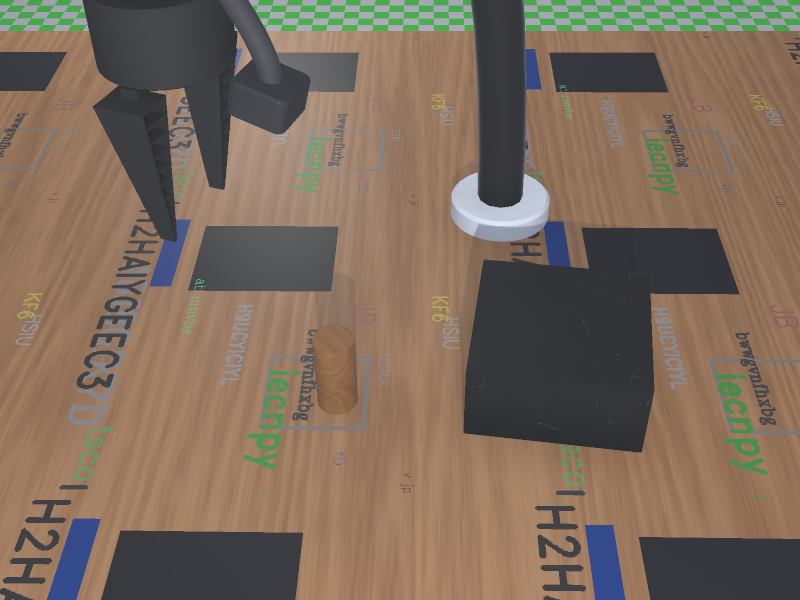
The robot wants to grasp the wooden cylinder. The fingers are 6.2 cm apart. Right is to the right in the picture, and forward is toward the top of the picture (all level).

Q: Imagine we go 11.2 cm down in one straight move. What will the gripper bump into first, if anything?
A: Nothing
